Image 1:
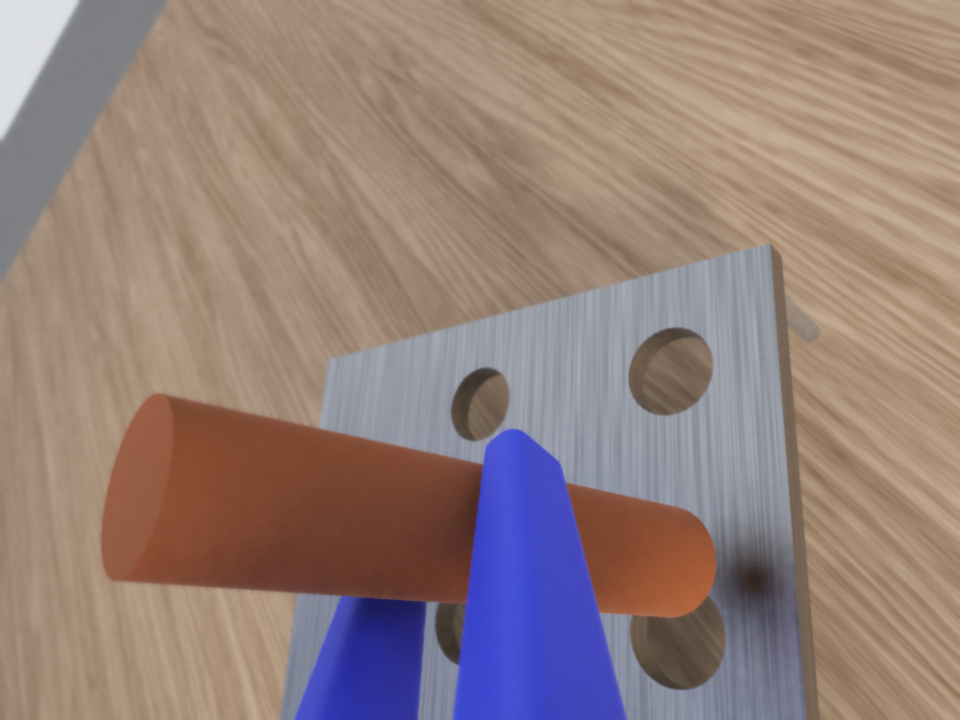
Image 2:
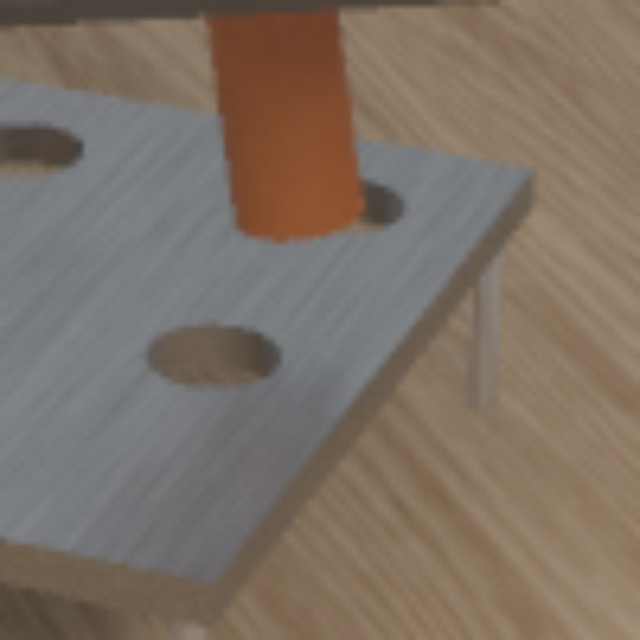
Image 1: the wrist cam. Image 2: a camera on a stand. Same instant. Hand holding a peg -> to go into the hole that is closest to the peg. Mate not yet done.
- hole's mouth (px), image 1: (675, 633)
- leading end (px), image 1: (668, 560)
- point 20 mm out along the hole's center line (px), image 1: (627, 630)
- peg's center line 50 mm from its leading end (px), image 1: (463, 531)
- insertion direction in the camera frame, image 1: [0.64, 0.29, 0.71]
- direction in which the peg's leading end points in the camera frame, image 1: [0.75, 0.25, 0.61]
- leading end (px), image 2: (299, 214)
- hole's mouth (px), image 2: (213, 356)
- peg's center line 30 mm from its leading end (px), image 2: (274, 33)
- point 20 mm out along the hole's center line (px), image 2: (215, 240)
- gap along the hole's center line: 20.3 mm
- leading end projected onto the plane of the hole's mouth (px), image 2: (295, 331)
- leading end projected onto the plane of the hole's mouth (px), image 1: (713, 570)
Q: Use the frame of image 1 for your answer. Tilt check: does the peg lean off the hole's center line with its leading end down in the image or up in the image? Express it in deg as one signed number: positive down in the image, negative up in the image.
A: -1.6
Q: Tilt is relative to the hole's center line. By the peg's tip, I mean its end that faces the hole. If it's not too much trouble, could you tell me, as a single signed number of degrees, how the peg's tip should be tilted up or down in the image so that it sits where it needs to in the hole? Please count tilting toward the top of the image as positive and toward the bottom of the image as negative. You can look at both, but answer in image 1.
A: -1.6°
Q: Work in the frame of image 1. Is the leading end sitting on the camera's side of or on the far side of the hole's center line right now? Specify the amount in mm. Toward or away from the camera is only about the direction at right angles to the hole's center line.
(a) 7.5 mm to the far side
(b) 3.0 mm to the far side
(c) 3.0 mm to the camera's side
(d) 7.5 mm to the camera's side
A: d
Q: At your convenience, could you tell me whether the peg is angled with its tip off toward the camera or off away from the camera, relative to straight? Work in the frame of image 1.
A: Toward
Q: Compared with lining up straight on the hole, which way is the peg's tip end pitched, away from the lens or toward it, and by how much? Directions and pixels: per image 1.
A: Toward the lens, 8.6°
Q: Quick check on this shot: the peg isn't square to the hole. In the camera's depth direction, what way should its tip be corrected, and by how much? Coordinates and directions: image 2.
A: Away from the camera, 2.3°
